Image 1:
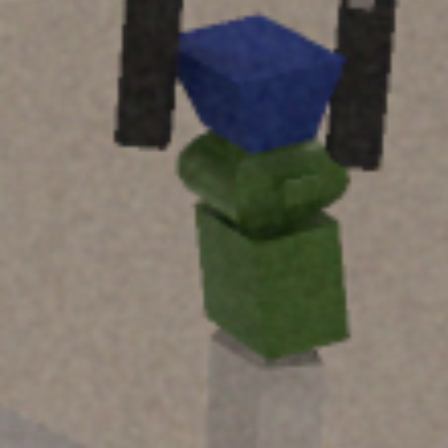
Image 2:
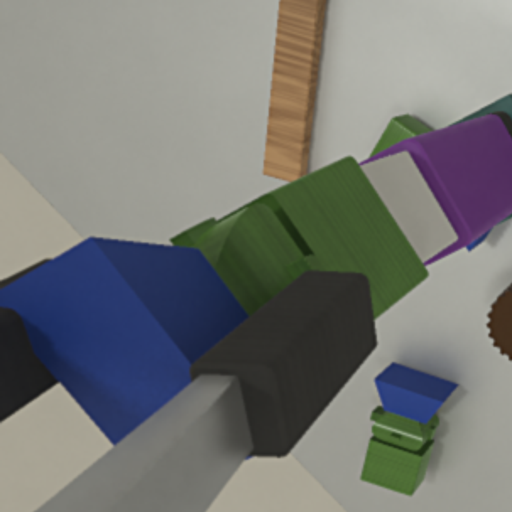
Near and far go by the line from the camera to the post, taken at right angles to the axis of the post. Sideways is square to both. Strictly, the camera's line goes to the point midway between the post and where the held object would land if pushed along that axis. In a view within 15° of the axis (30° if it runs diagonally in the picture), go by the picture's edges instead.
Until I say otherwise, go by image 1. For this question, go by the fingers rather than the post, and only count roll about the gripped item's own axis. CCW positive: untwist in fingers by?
-30°

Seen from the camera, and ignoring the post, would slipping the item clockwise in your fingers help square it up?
Yes

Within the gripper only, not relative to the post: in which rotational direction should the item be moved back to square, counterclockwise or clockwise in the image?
Clockwise

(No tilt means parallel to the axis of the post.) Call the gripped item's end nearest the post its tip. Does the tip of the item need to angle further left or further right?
Further left

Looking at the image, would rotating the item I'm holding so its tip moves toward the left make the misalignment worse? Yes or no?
No

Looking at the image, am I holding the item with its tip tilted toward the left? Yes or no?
No

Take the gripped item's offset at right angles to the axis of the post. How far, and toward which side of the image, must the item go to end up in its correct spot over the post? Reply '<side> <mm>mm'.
left 1.7mm

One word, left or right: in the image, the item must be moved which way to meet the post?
left

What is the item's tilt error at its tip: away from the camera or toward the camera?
The tip is off by 7° away from the camera.

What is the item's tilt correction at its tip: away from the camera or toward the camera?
The tip needs 7° toward the camera.

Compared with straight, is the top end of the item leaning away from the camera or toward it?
Toward

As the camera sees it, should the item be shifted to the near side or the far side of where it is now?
the near side

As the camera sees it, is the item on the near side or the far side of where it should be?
the far side

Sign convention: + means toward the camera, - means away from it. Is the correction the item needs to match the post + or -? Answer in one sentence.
The correction is +.
